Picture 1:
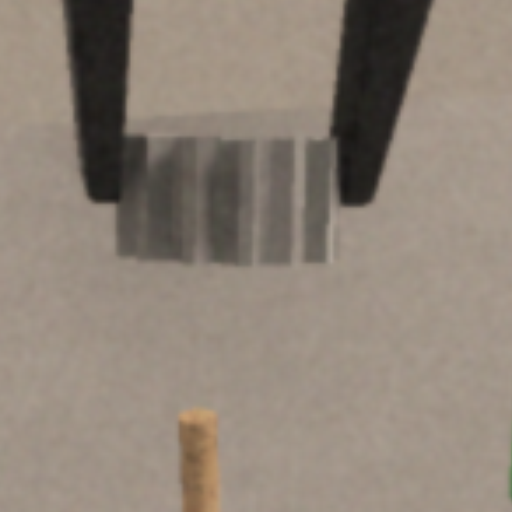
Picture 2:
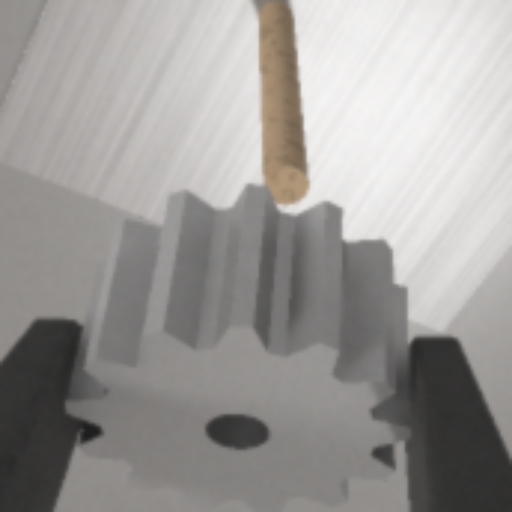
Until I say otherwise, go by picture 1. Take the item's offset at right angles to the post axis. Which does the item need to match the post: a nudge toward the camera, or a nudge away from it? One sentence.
It needs a nudge away from the camera.

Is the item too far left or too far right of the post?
right

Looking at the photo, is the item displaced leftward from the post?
No

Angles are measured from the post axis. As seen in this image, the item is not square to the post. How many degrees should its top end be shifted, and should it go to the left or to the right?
3 degrees, to the left

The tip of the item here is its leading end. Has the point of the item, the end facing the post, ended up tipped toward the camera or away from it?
Toward the camera

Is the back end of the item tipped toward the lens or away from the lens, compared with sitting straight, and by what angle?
Away from the lens, 12°
